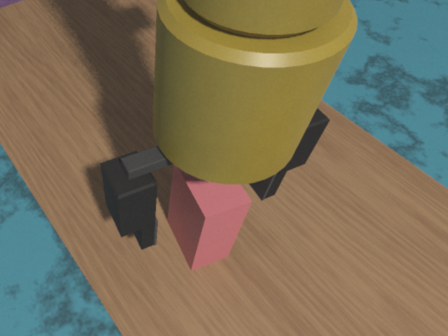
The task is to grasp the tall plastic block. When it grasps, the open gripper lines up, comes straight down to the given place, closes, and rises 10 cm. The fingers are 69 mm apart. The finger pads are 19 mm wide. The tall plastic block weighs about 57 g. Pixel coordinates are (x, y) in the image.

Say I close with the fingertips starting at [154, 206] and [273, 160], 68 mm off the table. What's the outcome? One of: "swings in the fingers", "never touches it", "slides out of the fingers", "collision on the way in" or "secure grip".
never touches it
